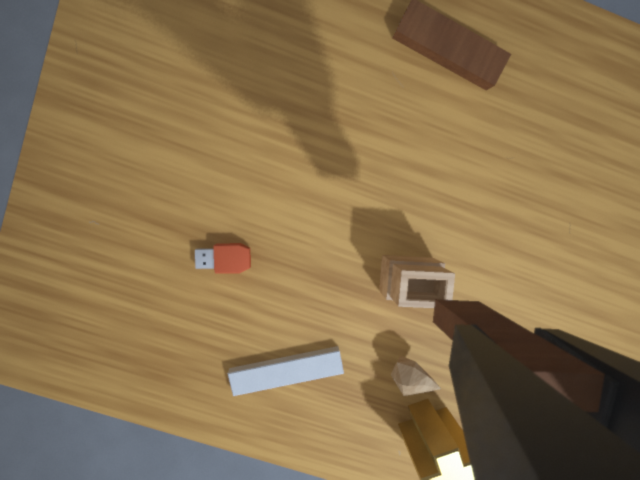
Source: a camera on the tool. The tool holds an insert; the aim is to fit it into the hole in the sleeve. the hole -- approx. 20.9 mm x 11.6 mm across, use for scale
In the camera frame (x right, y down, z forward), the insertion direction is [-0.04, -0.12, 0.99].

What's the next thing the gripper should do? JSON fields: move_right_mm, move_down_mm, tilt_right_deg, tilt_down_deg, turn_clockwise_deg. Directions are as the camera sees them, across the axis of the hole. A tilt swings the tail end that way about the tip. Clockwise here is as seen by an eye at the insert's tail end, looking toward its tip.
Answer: {"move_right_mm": 0.2, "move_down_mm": 0.1, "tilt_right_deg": 0, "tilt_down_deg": 0, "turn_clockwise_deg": 0}
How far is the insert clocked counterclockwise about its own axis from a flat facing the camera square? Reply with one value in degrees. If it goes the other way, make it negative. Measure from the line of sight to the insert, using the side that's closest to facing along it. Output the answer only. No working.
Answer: 33
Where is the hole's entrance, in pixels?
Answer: [426, 290]
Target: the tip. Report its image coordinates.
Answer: [455, 311]
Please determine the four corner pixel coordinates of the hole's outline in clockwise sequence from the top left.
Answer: [408, 278], [446, 280], [444, 301], [406, 299]
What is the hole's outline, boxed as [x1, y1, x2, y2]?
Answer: [406, 278, 446, 301]
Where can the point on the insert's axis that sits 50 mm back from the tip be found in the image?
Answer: [526, 363]
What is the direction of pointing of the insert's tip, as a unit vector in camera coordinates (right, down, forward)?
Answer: [-0.04, -0.12, 0.99]
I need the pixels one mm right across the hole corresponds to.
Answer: 1.8
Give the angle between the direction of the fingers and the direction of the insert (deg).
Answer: 5 degrees
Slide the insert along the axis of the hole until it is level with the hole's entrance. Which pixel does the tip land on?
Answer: [426, 289]
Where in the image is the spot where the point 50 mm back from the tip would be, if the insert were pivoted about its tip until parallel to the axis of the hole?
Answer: [524, 363]
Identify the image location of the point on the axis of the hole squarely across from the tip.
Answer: [456, 311]
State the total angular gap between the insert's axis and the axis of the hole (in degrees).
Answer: 0 degrees
